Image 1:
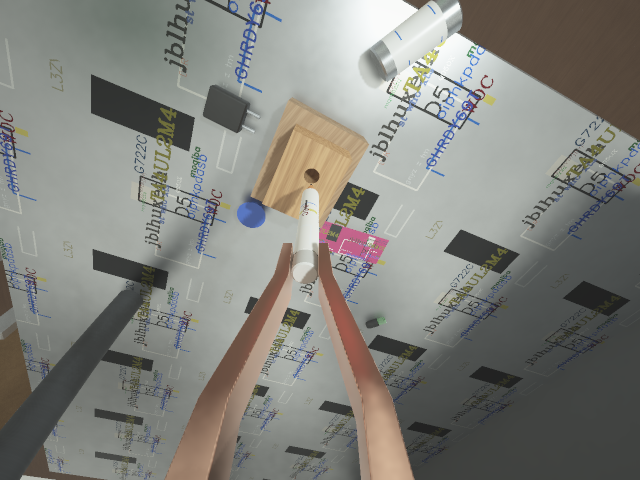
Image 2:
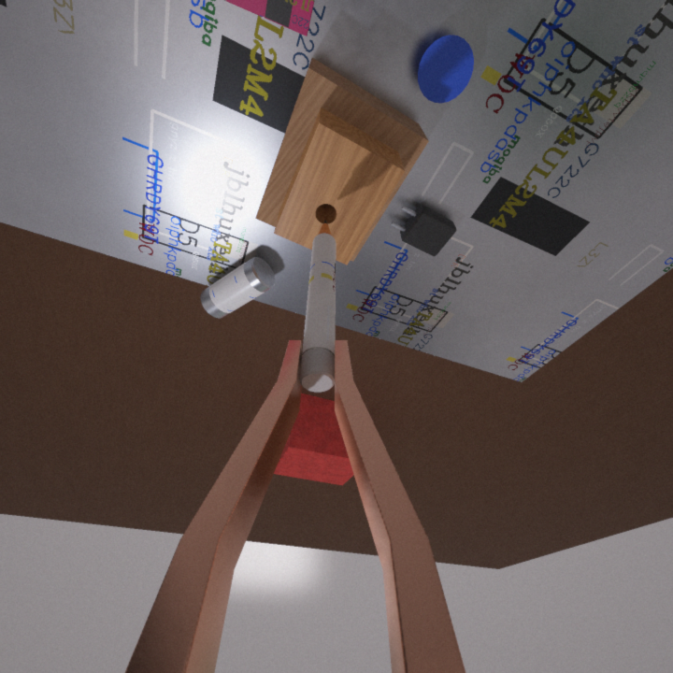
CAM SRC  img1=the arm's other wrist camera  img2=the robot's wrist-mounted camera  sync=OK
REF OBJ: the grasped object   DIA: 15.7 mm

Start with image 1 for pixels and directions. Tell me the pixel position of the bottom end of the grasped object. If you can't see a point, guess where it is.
(311, 184)
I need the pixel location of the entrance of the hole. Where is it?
(311, 176)
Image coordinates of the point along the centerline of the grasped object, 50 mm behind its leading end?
(309, 204)
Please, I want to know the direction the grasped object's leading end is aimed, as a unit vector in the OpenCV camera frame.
[0.00, -0.52, 0.86]
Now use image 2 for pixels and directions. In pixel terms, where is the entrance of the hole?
(326, 214)
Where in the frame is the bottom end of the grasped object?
(325, 221)
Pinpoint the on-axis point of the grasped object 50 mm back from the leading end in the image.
(323, 258)
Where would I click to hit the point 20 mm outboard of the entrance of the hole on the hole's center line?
(325, 226)
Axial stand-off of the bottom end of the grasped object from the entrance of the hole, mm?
17.6 mm
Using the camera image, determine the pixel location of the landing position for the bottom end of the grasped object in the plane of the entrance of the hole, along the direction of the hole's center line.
(326, 210)
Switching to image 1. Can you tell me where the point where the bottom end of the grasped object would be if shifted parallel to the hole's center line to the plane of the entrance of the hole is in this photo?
(311, 179)
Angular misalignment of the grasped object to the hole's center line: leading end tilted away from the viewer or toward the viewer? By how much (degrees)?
away, 0.2 degrees
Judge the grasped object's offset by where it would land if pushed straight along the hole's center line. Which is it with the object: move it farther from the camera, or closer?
Move it closer to the camera, 3.2 mm.
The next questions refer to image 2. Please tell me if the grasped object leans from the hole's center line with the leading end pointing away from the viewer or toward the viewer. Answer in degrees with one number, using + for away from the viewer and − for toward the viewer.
-0.2
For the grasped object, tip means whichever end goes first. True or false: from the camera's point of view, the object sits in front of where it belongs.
True
